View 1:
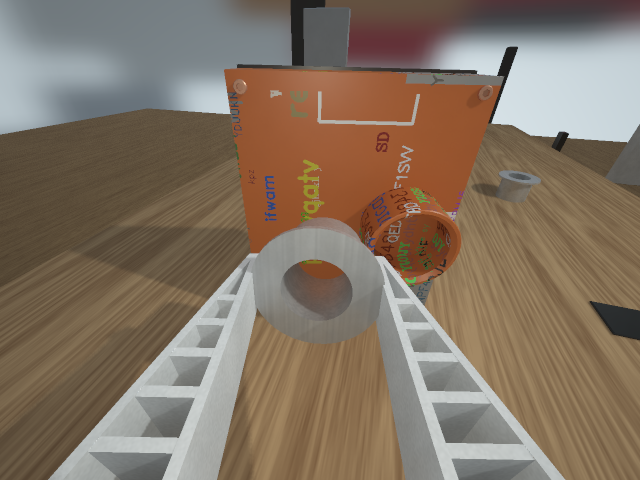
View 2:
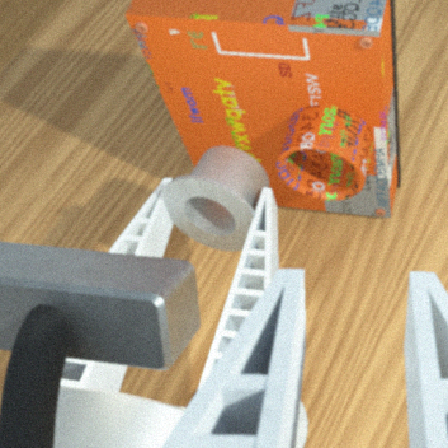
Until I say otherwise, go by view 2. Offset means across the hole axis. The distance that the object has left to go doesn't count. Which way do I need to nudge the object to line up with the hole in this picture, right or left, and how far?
Right, 37.0 mm
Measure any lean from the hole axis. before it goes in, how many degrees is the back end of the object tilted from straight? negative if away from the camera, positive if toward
+7°
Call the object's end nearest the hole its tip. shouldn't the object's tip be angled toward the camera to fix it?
yes
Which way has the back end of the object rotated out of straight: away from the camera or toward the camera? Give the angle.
Toward the camera, 7°
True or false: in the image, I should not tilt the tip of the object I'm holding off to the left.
False
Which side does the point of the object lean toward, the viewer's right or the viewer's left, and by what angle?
The viewer's right, 9°
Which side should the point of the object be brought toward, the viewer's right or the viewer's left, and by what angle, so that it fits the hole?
The viewer's left, 9°
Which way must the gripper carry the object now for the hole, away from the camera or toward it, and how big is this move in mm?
Toward the camera, 12.1 mm.
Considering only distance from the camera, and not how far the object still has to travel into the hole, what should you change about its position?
Move it closer to the camera
